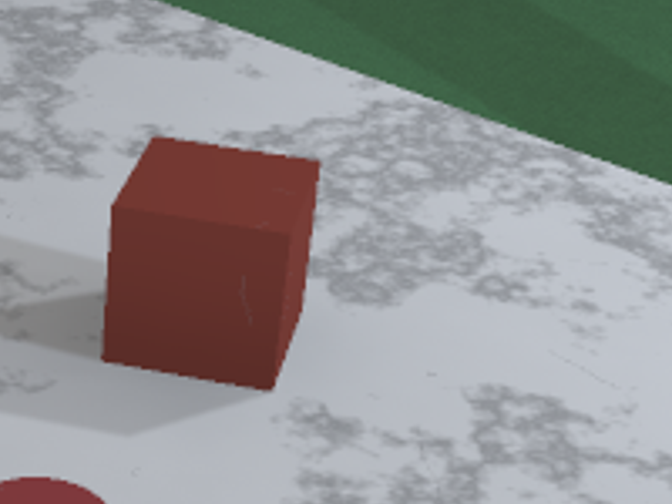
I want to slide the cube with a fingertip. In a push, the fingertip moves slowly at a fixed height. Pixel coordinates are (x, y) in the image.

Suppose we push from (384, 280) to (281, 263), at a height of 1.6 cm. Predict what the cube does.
It slides, and turns counterclockwise by about 15° (seen from above).
